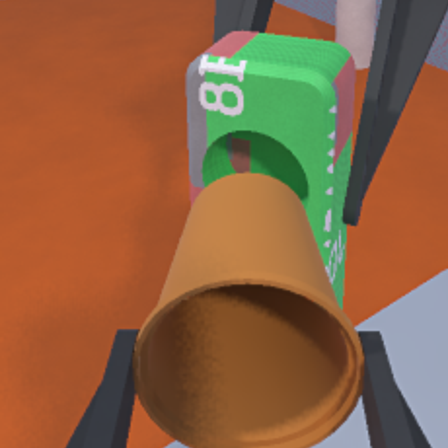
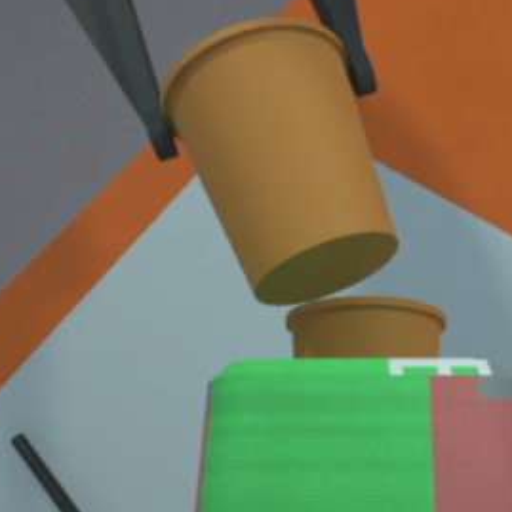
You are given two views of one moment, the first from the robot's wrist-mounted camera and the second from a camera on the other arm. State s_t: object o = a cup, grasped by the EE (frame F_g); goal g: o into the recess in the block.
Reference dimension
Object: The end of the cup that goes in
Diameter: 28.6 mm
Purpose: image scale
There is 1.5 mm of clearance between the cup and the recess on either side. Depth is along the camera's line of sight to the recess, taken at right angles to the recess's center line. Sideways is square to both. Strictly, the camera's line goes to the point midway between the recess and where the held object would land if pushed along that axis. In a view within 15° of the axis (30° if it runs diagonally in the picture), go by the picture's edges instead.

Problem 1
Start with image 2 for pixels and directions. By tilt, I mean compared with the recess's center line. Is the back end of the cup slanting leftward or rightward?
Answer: It slants leftward.
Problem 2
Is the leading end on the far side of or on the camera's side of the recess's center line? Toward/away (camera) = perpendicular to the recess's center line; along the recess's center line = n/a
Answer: camera's side
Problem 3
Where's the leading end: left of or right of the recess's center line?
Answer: left
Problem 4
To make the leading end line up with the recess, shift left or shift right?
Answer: right
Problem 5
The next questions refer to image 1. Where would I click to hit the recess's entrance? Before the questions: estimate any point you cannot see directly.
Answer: (253, 182)
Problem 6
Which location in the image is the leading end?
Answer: (247, 224)
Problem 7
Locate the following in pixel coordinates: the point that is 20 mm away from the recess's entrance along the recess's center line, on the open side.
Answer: (225, 222)
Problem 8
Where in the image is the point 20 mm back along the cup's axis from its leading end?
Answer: (247, 281)
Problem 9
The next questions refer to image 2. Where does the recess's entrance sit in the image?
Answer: (366, 399)
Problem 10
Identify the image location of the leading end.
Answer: (328, 271)
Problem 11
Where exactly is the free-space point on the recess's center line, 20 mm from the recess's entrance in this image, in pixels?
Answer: (366, 290)
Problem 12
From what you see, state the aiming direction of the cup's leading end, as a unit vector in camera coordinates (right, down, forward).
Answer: [0.36, 0.84, -0.39]
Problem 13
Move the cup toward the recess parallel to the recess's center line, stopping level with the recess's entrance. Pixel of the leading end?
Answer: (324, 396)
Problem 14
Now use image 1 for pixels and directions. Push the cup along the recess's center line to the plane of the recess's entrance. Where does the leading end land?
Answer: (278, 178)
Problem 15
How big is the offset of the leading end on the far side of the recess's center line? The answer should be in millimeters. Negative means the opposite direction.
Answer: -6
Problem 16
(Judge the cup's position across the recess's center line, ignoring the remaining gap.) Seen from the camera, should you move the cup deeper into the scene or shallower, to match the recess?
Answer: Deeper
